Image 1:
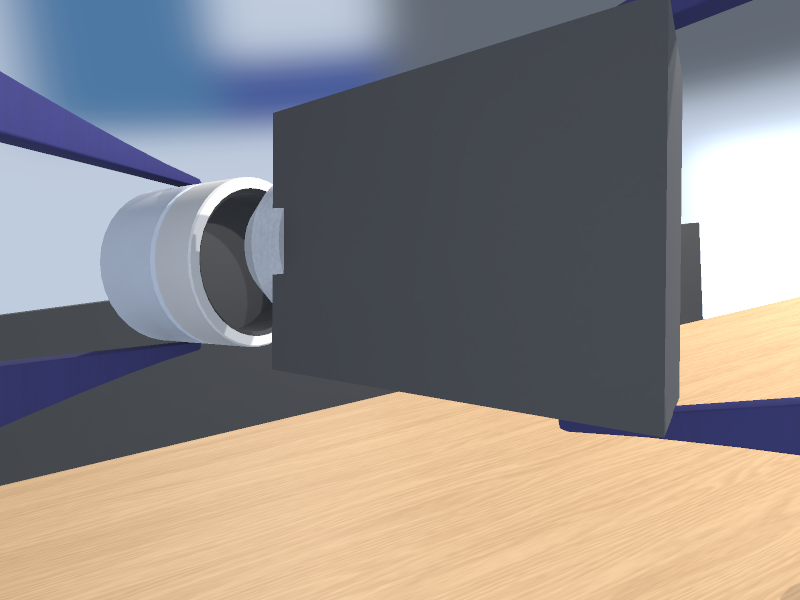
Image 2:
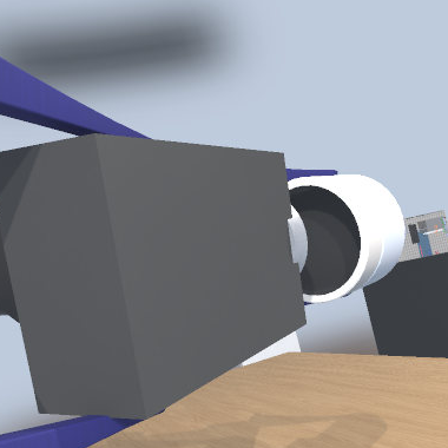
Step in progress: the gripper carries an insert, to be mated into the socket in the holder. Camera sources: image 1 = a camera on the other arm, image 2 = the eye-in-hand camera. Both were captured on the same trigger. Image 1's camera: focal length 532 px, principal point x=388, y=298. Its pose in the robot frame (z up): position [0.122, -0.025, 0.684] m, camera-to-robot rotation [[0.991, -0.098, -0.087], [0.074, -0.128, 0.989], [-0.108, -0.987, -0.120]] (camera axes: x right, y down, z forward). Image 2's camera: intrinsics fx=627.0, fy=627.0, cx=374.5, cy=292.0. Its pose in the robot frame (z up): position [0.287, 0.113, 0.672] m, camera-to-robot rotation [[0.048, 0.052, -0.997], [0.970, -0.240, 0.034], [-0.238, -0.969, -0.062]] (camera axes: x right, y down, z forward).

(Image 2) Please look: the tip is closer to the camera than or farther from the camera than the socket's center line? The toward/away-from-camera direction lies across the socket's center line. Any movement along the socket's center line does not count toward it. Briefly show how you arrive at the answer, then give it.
Image 2: tip at x=274, y=239, socket at x=310, y=241
Image 1: tip at x=281, y=248, socket at x=259, y=262
Let g be the gap along the axis, d the offset away from image 2's camera, and s the offset downward in image 2
s ≈ -3.1 mm
In image 2 it looks 10.6 mm out along the axis: 0.49 g + 0.87 d + 0.01 s = 10.6
In image 1 it looks 4.9 mm out along the axis: 0.71 g - 0.7 d + 0.03 s = 4.9
Solving: g = 12.3 mm, d = 5.3 mm
Answer: farther
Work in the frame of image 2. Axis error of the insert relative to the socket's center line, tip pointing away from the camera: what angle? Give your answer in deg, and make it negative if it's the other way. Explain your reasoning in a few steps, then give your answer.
Tip at x=274, y=239
50 mm back along its center line: x=163, y=263
If it were straight, that would be at x=165, y=263
The difference has a component of 1.2 px farther from the camera
At about 3.2 px/mm, that's 1.2 / 3.2 = 0.4 mm
Its tail end leans asin(0.4 / 50) = 0° that way
Answer: 0
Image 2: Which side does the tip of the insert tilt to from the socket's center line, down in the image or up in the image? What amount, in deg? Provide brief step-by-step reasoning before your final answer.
Tip at x=274, y=239
50 mm back along its center line: x=163, y=263
If it were straight, that would be at x=165, y=263
The difference has a component of 0.1 px down in the image
At about 4.16 px/mm, that's 0.1 / 4.16 = 0.0 mm
Its tail end leans asin(0.0 / 50) = 0° that way
Answer: 0 deg
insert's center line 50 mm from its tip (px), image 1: x=491, y=237
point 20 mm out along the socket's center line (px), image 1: x=323, y=260
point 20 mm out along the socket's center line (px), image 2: x=278, y=249
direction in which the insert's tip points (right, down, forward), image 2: [0.39, -0.19, 0.90]
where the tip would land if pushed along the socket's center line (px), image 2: x=294, y=235
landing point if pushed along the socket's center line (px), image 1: x=242, y=251
